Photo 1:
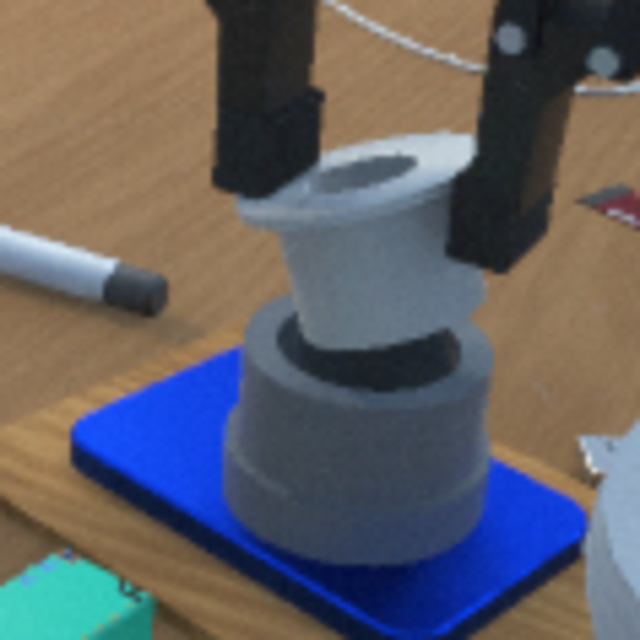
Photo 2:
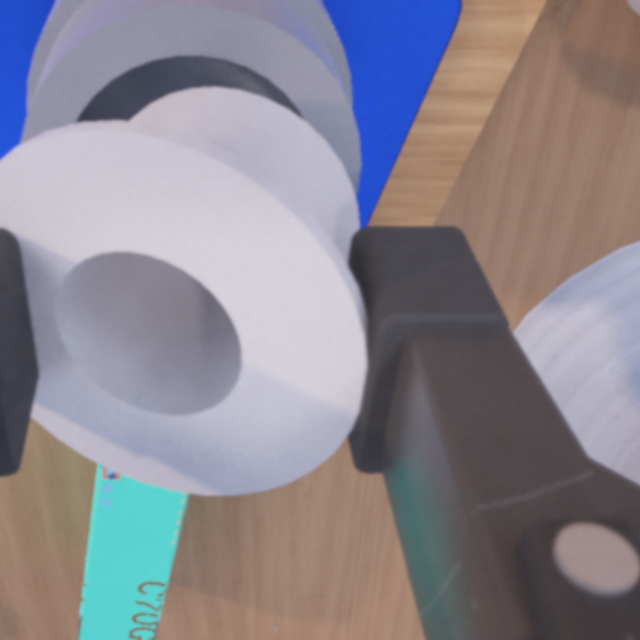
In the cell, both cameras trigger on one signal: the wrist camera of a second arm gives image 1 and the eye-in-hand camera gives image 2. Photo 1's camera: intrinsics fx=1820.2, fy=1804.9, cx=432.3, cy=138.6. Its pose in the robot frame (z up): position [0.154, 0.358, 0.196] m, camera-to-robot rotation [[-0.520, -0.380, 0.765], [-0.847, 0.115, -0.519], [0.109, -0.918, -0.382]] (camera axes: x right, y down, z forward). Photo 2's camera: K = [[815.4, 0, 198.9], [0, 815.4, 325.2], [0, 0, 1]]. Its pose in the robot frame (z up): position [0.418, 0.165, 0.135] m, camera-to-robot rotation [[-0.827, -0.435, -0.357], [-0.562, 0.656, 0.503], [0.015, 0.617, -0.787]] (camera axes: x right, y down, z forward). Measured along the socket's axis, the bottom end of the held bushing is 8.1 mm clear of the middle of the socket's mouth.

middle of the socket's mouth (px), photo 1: [369, 343]
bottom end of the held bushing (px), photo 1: [394, 311]
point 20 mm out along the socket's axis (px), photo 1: [380, 241]
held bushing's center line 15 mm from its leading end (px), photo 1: [374, 230]
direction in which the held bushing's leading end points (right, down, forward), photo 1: [0.22, 0.95, 0.23]
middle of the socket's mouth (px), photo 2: [190, 179]
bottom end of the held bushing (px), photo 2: [227, 216]
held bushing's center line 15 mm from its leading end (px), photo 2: [183, 282]
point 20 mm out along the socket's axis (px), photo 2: [192, 266]
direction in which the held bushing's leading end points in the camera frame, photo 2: [0.34, -0.58, 0.74]
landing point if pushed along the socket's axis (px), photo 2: [224, 184]
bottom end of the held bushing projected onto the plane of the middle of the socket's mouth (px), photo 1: [390, 352]
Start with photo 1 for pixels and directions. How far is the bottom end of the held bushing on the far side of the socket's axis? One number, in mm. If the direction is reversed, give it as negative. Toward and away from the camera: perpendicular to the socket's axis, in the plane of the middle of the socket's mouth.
-2.4
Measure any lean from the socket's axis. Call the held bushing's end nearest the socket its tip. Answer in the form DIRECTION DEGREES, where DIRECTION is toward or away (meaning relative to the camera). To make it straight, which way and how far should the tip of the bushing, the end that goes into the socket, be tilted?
away 9
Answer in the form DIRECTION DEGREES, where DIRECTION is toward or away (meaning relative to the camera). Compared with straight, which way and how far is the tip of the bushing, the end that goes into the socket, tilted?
toward 9
